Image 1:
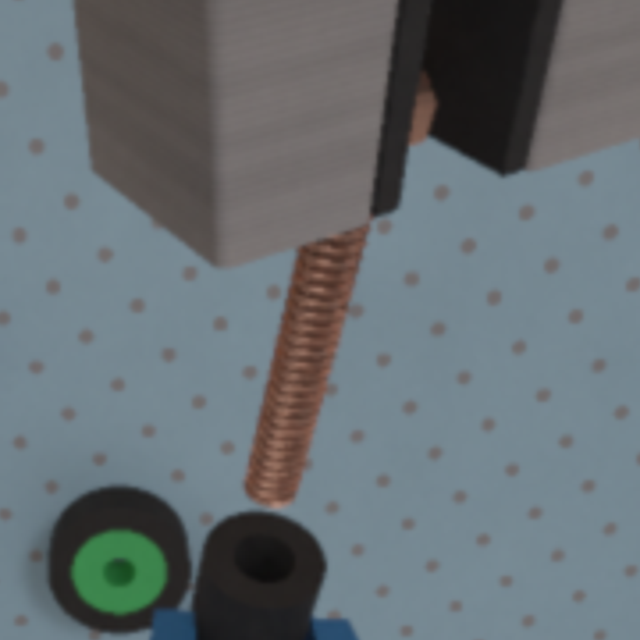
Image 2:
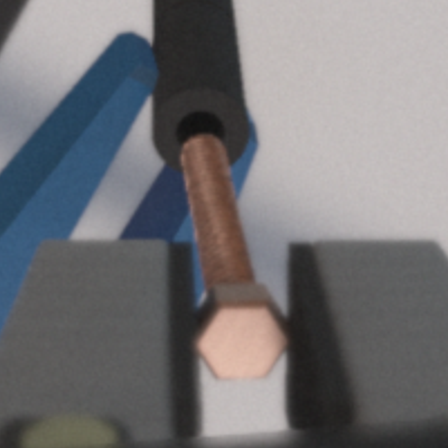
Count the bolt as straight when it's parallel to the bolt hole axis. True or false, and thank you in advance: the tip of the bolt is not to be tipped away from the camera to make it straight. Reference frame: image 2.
True
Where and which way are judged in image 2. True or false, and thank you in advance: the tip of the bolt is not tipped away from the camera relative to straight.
False
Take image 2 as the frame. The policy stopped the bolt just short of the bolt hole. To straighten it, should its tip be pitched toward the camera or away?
Its tip should be pitched toward the camera.
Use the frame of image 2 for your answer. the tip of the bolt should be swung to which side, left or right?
right
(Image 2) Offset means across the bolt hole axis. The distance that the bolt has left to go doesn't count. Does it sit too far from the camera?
No.
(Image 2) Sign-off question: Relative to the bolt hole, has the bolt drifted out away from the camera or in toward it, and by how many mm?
In toward the camera, 1.3 mm
